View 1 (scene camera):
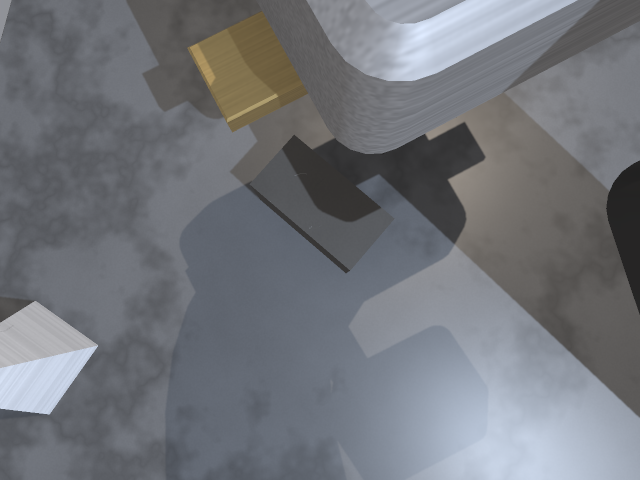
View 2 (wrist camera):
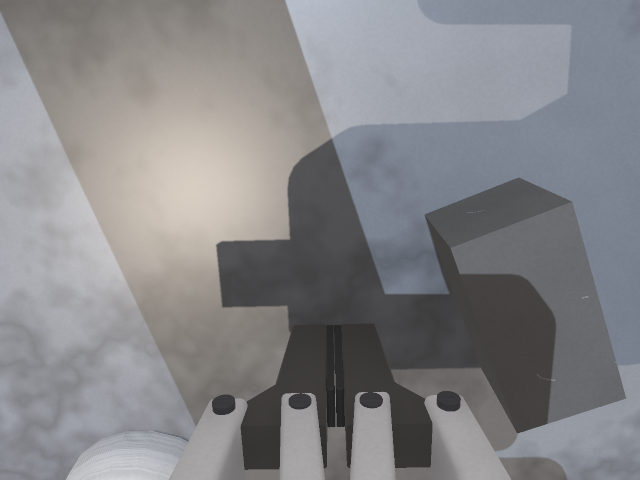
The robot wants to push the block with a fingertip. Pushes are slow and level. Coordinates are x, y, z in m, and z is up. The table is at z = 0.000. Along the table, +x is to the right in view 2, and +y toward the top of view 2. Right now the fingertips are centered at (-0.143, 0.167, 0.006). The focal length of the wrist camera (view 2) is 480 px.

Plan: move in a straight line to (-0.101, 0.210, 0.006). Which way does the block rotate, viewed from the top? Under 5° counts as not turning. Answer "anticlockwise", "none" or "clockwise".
clockwise
